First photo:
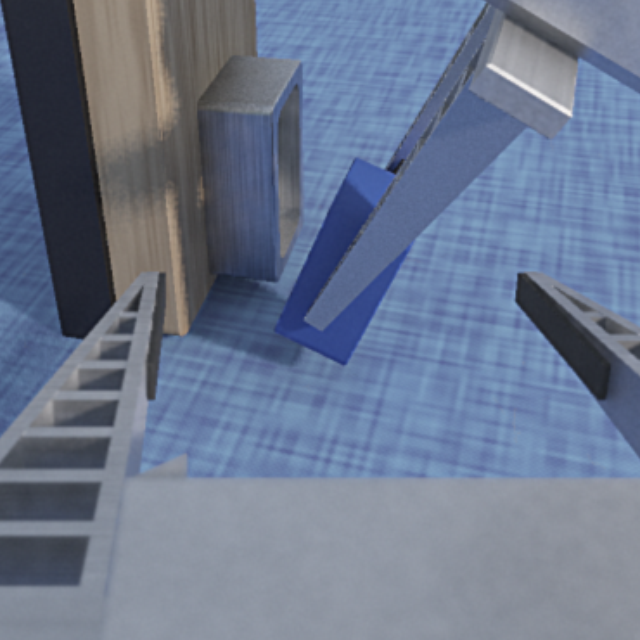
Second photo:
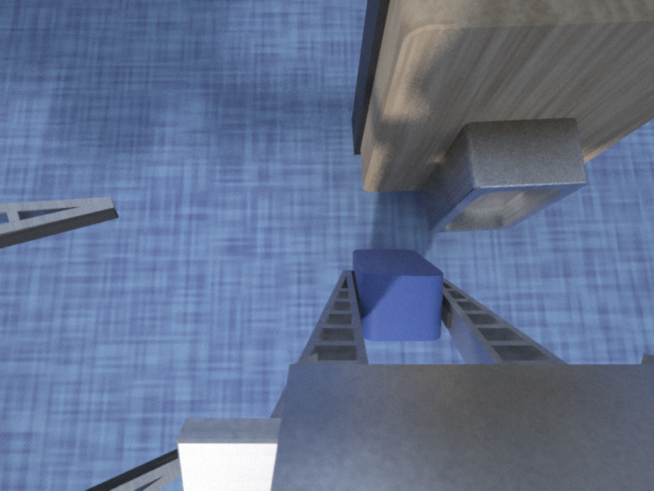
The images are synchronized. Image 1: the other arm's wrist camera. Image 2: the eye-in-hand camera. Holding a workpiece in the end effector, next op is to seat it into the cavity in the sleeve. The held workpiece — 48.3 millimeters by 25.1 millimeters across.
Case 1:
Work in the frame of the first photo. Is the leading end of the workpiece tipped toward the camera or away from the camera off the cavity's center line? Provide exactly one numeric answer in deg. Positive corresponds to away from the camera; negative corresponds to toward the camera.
-9
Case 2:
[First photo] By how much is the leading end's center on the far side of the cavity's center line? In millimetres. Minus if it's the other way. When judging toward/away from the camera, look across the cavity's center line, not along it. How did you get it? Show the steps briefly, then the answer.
The first photo: leading end at [313, 246], cavity at [289, 172]
The second photo: leading end at [392, 259], cavity at [494, 212]
Let g be the gap along the axis, d the offset away from the first photo's camera, and s the offset downward in the first photo
s ≈ 19.4 mm
In the first photo it looks 8.0 mm out along the axis: 0.98 g + 0.21 d - 0.01 s = 8.0
In the second photo it looks -35.2 mm across the axis (right is positive): 0.56 d - 0.83 s = -35.2
Solving: g = 15.7 mm, d = -34.1 mm
Final answer: -34.1
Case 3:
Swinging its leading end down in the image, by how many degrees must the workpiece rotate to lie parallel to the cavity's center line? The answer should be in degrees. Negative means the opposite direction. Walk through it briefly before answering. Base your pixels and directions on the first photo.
Leading end at [313, 246]
20 mm back along its center line: [384, 279]
If it were straight, that would be at [391, 256]
The difference has a component of 25.2 px down in the image
At about 3.95 px/mm, that's 25.2 / 3.95 = 6.4 mm
Its back end leans asin(6.4 / 20) = 19° that way, so its leading end points up in the image
Final answer: 19
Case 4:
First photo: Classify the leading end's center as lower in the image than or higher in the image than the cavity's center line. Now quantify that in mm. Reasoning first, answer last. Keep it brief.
Leading end at [313, 246], cavity at [289, 172]
Gap along the axis ≈ 15.8 mm
Pushed straight in, it lands at [253, 238]
Its miss has a component of 69.5 px down in the image
Scale that way ≈ 3.58 px/mm
Offset = 69.5 / 3.58 = 19.4 mm
Final answer: 19.4 mm lower
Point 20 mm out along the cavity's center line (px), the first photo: [357, 179]
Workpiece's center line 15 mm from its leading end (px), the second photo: [391, 301]
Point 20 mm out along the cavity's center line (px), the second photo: [502, 266]
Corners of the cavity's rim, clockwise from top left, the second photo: [441, 230], [484, 192], [567, 188], [502, 227]
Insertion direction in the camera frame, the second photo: [-0.05, -0.98, 0.20]
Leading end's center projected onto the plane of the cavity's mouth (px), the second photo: [388, 216]
